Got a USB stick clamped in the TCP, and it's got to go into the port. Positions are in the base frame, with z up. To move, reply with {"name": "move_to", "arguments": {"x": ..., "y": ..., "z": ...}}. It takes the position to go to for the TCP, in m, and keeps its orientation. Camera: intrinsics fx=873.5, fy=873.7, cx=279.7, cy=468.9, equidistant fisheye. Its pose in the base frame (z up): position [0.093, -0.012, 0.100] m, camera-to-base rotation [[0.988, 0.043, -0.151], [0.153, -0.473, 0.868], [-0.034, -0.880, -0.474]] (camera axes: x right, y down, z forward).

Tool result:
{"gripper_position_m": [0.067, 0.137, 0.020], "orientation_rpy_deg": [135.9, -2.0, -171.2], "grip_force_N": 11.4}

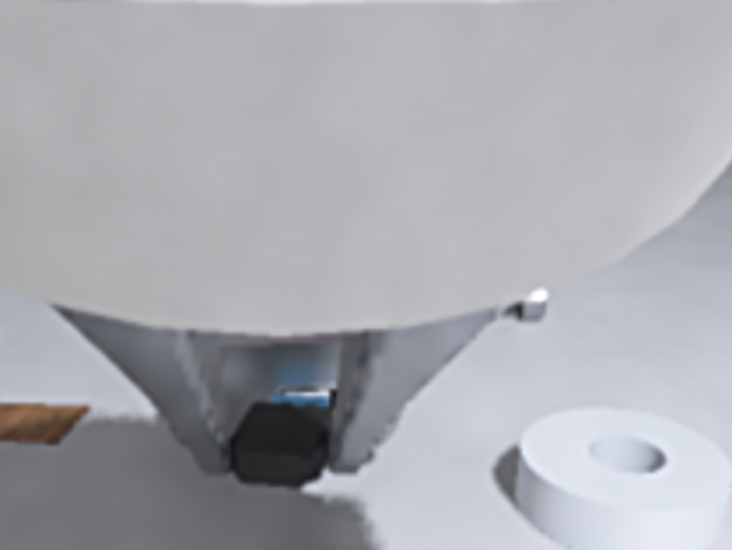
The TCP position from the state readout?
[0.067, 0.137, 0.020]

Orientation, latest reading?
[135.9, -2.0, -171.2]
